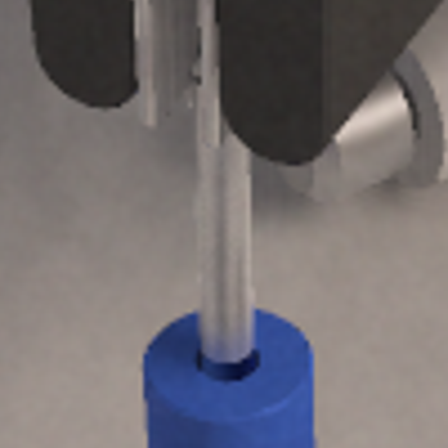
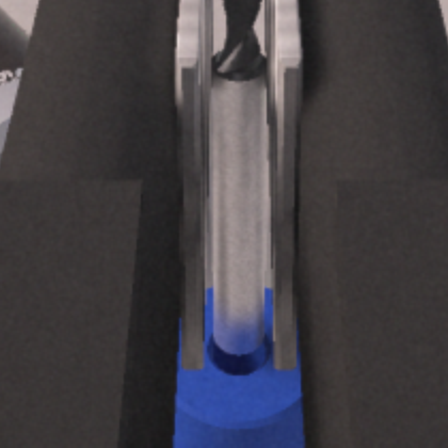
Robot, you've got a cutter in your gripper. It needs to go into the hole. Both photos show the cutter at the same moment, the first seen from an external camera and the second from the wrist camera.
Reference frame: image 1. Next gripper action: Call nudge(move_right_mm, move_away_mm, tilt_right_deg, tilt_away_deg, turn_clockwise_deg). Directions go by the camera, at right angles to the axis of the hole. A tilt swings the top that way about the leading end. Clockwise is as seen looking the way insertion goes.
nudge(0.0, 0.1, 0, 0, 0)
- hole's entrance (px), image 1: (227,359)
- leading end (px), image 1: (227,349)
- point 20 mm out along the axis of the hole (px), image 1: (220,174)
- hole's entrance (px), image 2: (239,348)
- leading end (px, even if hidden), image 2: (238,336)
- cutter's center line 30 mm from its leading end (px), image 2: (238,50)
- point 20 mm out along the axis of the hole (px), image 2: (240,163)
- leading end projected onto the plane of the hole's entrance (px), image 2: (238,347)
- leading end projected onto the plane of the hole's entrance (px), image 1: (227,360)
